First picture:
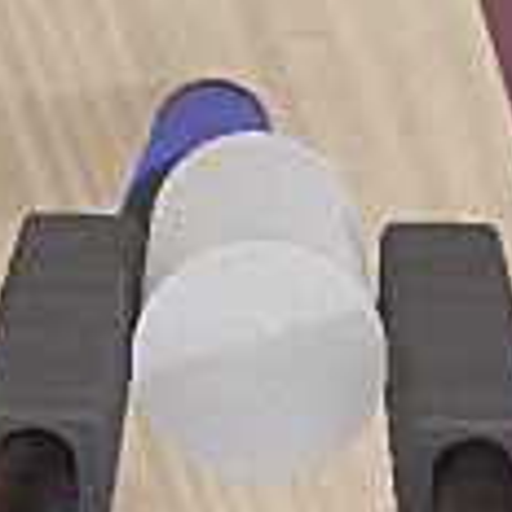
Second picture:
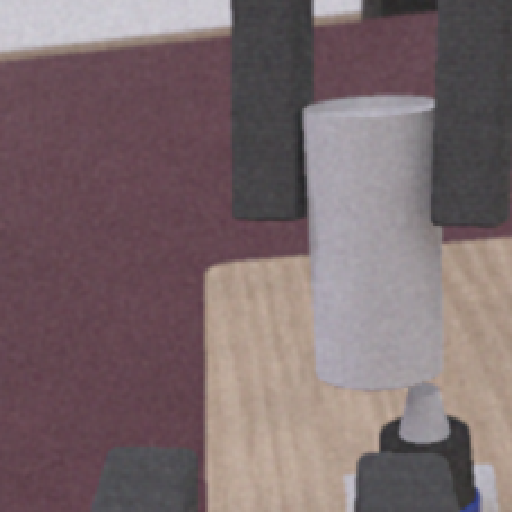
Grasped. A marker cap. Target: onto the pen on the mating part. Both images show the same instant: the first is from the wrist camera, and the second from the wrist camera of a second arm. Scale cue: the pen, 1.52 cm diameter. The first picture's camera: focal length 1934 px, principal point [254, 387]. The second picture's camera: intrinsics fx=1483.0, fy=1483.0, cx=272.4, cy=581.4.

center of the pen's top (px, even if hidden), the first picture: [193, 267]
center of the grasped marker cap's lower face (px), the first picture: [253, 231]
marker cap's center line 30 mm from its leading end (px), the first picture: [258, 333]
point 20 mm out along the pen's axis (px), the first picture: [187, 312]
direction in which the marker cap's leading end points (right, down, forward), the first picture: [-0.01, -0.34, 0.94]
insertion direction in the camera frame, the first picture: [0.00, -0.25, 0.97]
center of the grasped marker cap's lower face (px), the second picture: [379, 371]
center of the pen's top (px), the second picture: [423, 389]
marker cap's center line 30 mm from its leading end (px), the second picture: [373, 160]
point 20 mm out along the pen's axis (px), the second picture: [420, 258]
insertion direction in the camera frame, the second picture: [0.08, 0.86, 0.51]
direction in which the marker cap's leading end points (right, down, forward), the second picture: [0.06, 0.90, 0.43]
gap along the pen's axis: 4.4 mm
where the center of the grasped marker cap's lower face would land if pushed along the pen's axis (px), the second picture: [380, 399]
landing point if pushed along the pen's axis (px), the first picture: [253, 223]
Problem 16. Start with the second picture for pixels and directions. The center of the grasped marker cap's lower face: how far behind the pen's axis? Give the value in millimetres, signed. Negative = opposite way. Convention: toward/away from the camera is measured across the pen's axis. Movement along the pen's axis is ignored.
-2.9
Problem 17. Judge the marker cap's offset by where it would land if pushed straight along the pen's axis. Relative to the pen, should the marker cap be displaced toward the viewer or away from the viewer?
Away from the viewer
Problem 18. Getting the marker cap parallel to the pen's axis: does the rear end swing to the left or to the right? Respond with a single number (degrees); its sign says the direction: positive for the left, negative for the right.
1
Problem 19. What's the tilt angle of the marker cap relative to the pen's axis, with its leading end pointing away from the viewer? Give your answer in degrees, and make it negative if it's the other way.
-5
